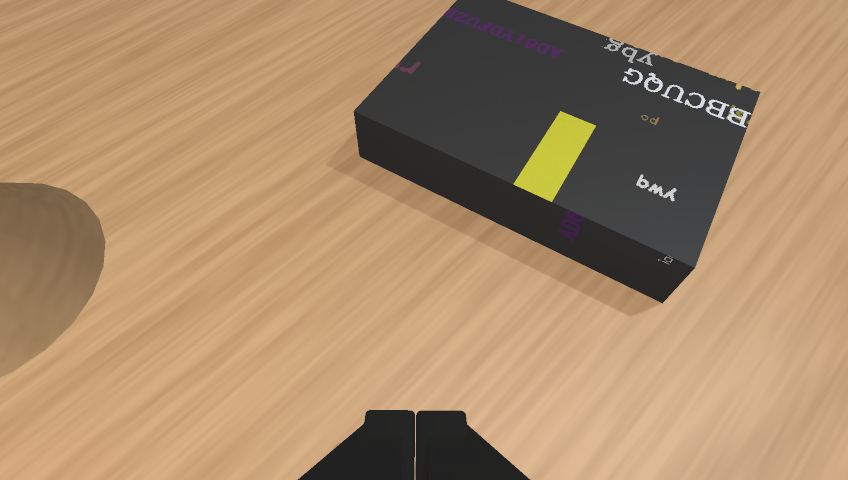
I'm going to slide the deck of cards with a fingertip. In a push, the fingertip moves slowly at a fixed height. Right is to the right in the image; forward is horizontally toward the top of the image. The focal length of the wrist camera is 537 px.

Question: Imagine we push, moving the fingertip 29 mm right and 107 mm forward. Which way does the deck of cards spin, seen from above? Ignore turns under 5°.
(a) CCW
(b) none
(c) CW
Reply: c

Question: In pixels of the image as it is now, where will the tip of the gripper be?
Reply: (513, 66)

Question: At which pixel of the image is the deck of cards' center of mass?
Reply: (554, 125)

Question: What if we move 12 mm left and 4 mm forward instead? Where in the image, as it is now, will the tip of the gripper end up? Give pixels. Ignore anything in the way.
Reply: (359, 402)

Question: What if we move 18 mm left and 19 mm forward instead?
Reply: (332, 337)
